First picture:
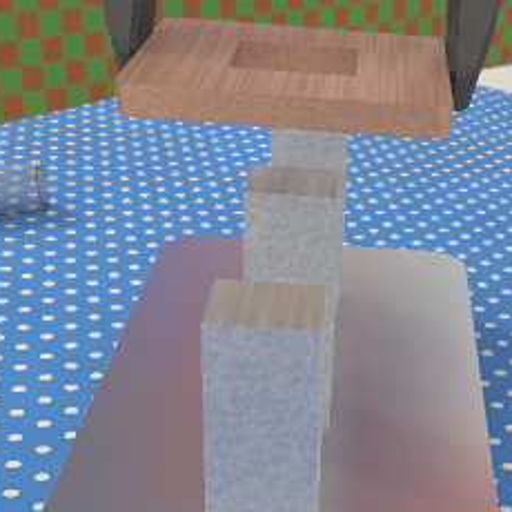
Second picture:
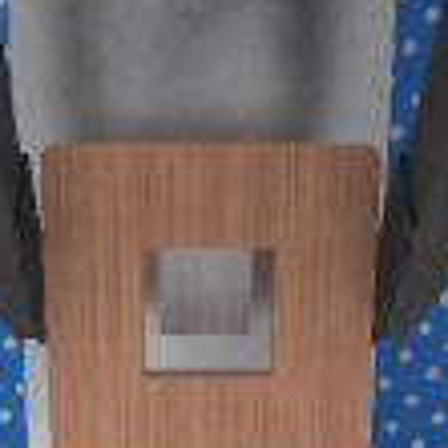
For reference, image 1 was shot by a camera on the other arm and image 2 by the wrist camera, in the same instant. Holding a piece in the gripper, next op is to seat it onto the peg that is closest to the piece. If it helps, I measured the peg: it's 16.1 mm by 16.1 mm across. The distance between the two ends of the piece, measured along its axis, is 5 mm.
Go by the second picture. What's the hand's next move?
It's lined up and straight, so guide it straight on.
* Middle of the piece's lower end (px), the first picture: [295, 88]
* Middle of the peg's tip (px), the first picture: [293, 180]
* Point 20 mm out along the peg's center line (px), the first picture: [295, 63]
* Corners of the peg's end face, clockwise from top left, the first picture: [252, 164], [340, 170], [337, 198], [243, 191]
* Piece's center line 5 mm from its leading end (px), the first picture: [296, 57]
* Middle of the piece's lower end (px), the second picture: [208, 307]
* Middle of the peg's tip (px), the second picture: [205, 289]
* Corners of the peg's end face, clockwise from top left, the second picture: [159, 243], [252, 243], [250, 334], [159, 334]
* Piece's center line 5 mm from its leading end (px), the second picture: [209, 313]
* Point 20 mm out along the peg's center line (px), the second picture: [208, 312]
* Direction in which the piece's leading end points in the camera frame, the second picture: [0.00, -0.31, 0.95]
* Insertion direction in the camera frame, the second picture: [0.00, -0.31, 0.95]
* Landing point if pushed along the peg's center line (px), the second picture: [205, 289]
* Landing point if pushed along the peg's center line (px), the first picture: [293, 180]
